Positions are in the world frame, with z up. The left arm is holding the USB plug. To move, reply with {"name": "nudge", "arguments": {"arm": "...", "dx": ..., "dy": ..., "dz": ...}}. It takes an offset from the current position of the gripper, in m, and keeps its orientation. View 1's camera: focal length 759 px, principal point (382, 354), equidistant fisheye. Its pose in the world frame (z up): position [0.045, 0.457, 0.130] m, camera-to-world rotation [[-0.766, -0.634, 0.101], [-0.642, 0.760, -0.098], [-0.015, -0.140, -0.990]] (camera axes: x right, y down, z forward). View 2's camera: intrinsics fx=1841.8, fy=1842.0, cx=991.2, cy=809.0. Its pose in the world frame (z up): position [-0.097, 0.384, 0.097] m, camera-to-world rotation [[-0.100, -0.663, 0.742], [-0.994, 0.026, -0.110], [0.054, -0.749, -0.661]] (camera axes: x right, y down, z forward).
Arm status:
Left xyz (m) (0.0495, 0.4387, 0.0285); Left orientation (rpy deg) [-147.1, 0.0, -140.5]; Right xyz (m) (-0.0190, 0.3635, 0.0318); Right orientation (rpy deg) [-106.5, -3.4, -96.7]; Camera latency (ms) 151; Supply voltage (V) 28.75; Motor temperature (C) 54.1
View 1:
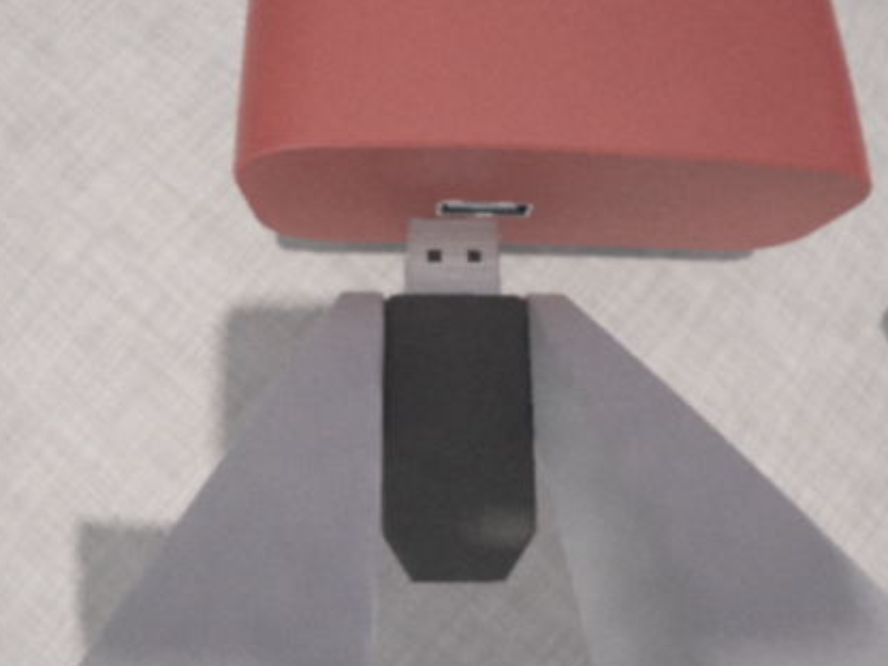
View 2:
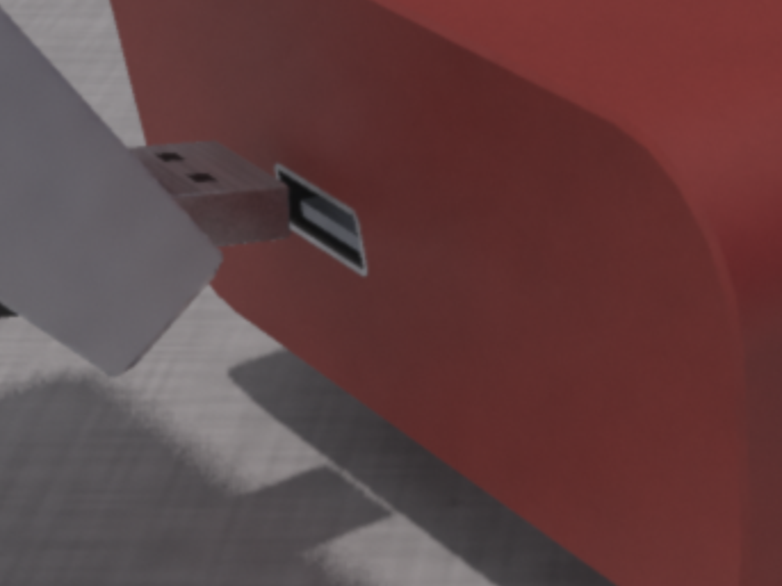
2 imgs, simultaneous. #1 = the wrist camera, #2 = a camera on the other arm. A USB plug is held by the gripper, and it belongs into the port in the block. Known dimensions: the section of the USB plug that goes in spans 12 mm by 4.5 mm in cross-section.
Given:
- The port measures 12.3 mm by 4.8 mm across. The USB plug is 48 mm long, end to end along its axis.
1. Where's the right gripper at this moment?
(-0.0190, 0.3635, 0.0318)
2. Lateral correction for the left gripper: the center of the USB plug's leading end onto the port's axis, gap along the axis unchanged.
{"name": "nudge", "arguments": {"arm": "left", "dx": -0.0037, "dy": -0.0030, "dz": -0.0019}}
